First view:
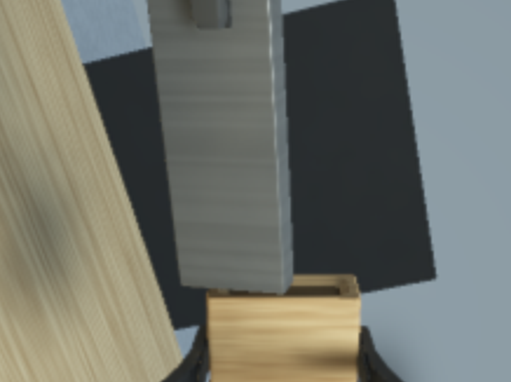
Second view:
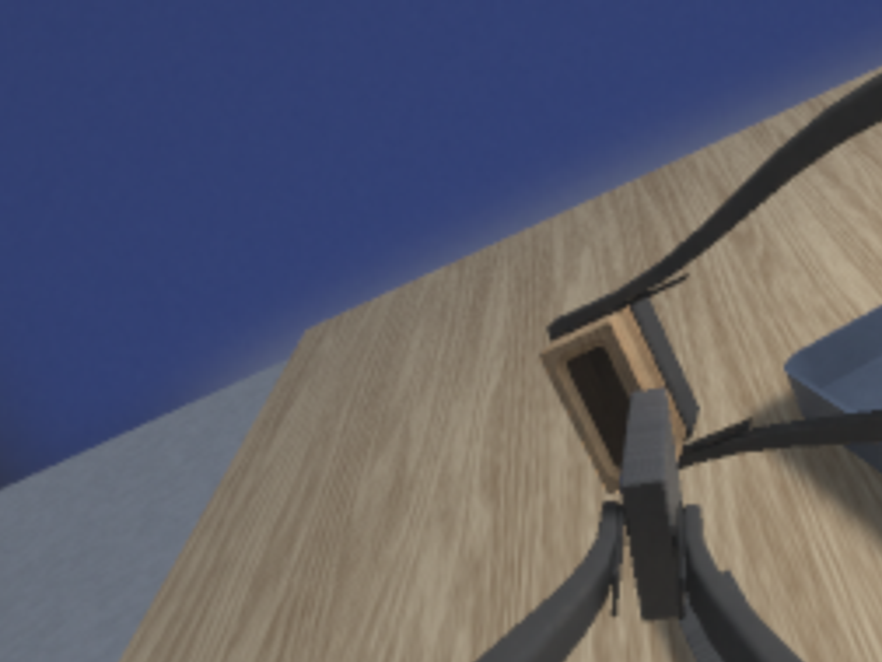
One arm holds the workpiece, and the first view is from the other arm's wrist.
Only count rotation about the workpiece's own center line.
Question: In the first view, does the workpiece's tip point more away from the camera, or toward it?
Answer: Away
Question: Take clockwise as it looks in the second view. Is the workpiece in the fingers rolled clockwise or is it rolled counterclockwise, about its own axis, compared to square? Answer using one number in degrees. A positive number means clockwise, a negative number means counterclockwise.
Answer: -11
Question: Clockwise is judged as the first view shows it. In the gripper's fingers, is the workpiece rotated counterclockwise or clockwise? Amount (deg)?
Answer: Counterclockwise, 11°
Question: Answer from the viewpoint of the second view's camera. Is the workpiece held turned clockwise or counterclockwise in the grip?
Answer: Counterclockwise
